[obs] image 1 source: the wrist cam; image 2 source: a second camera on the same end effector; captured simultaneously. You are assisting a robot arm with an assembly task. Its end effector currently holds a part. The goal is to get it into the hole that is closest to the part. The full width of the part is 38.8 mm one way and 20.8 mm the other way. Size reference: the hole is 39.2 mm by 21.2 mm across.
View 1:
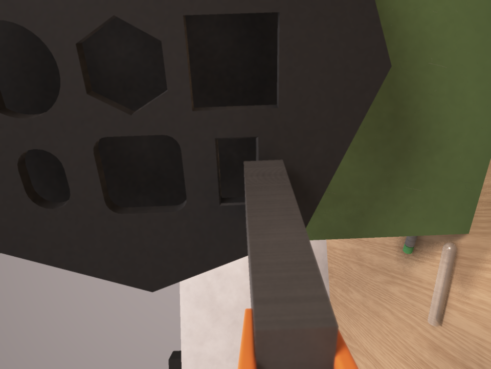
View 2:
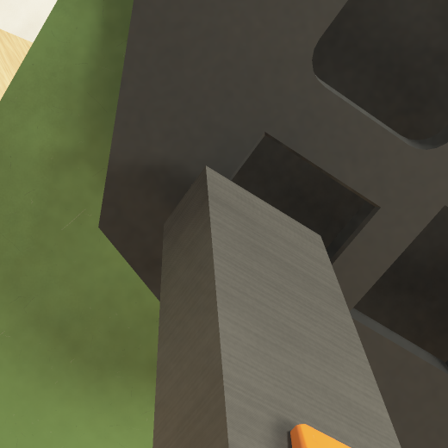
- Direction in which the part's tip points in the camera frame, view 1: [-0.03, -0.43, 0.90]

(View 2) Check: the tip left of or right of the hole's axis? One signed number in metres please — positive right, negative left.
-0.0172

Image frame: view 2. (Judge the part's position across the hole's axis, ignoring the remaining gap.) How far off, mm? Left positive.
17.2 mm
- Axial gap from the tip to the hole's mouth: 0.0058 m
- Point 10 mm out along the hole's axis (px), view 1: (238, 180)
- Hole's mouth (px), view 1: (238, 172)
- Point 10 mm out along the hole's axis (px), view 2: (304, 217)
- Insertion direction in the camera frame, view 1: [-0.03, -0.43, 0.90]
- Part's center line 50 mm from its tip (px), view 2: (260, 336)
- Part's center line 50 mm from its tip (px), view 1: (272, 245)

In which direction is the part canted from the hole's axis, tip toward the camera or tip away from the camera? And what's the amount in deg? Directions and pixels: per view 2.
0°

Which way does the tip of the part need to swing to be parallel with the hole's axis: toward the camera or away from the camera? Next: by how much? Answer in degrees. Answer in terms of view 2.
0°
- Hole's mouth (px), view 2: (299, 202)
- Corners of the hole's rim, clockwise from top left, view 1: (216, 139), (256, 138), (257, 202), (221, 204)
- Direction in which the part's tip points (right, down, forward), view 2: [-0.03, -0.44, 0.90]

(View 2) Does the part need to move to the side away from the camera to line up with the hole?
No

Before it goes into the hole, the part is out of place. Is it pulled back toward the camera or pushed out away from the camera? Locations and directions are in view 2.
Pushed out
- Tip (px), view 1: (263, 192)
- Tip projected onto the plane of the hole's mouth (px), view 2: (241, 220)
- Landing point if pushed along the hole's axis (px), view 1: (262, 188)
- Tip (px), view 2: (242, 230)
